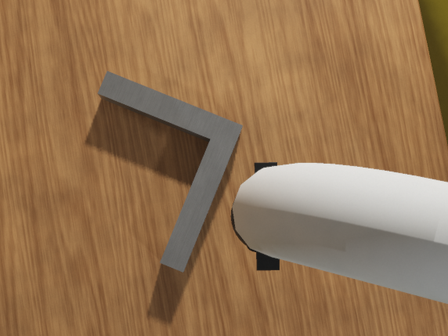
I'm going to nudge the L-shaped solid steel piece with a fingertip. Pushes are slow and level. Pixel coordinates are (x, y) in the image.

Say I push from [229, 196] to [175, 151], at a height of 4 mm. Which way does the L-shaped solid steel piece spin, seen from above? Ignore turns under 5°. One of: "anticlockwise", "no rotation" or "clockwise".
no rotation
